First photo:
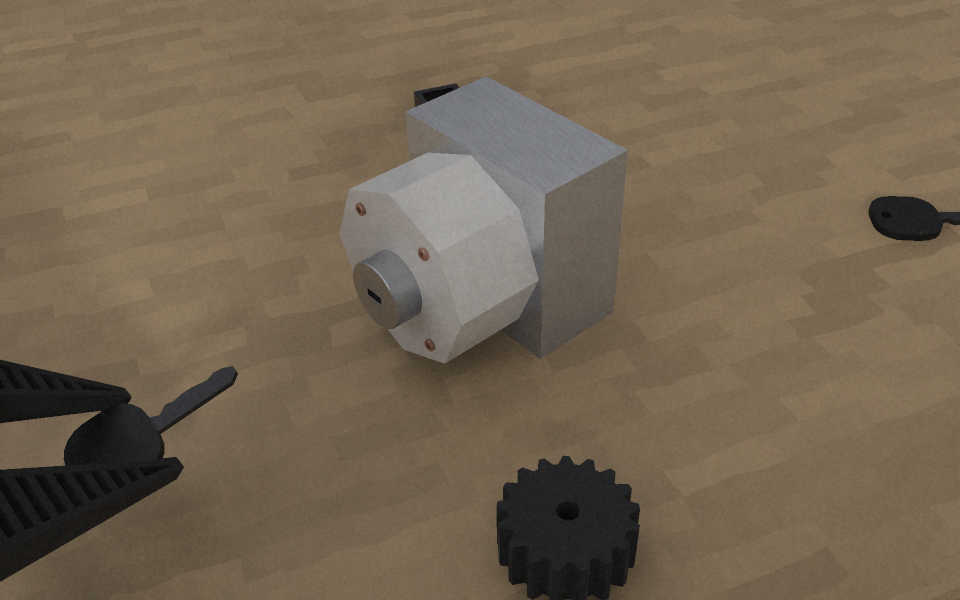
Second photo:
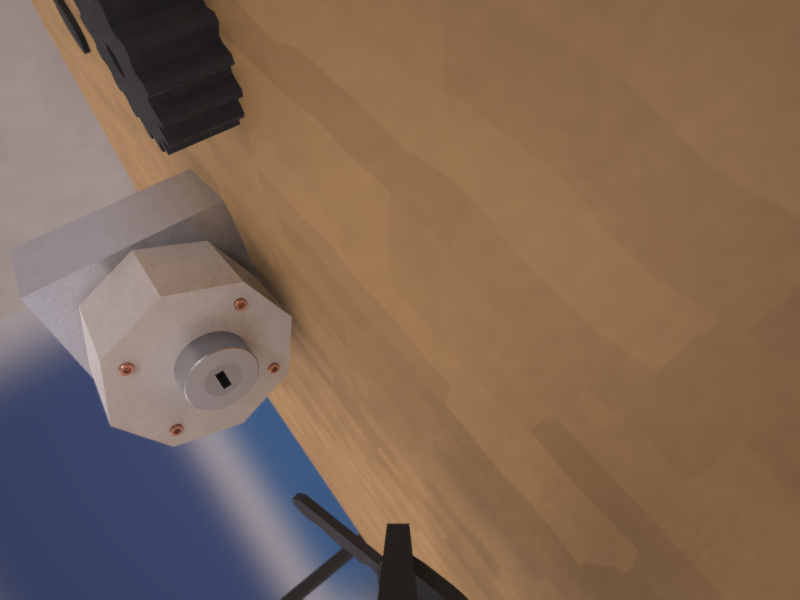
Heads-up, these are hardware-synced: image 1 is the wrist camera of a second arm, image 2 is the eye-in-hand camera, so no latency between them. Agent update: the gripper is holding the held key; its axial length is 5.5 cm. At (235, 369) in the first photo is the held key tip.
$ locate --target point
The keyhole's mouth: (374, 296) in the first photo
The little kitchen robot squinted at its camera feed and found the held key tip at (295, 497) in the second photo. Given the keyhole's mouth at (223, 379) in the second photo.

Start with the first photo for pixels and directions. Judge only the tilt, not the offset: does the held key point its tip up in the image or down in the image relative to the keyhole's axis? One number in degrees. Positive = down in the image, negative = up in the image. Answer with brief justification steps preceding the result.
Tip at (235, 369)
30 mm back along its center line: (149, 427)
If it were straight, that would be at (145, 418)
The difference has a component of 10.4 px down in the image
At about 3.41 px/mm, that's 10.4 / 3.41 = 3.0 mm
Its back end leans asin(3.0 / 30) = 6° that way, so its tip points up in the image
Answer: -6

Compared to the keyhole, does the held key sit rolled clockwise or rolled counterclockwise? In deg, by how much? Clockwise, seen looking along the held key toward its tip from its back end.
12 degrees clockwise

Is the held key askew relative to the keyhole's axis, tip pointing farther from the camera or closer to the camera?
closer

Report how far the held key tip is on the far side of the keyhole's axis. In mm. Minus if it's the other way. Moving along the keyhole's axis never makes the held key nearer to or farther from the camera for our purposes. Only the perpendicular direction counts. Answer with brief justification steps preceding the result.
The first photo: tip at (235, 369), keyhole at (374, 296)
The second photo: tip at (295, 497), keyhole at (223, 379)
Let g be the gap along the axis, d the offset away from the first photo's camera, and s the offset downward in the first photo
s ≈ -0.5 mm
In the first photo it looks 47.6 mm out along the axis: 0.91 g + 0.42 d = 47.6
In the second photo it looks -0.7 mm across the axis (right is positive): 0.7 d + 0.72 s = -0.7
Solving: g = 52.5 mm, d = -0.5 mm
Answer: -0.5
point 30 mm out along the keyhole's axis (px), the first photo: (298, 337)
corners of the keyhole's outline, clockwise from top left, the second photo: (214, 375), (223, 370), (231, 384), (223, 389)
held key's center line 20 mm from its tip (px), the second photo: (354, 545)
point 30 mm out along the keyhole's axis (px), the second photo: (261, 439)
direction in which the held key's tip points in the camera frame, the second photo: [-0.80, -0.40, 0.45]
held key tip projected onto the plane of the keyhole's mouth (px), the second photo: (221, 380)
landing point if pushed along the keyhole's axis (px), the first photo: (374, 294)
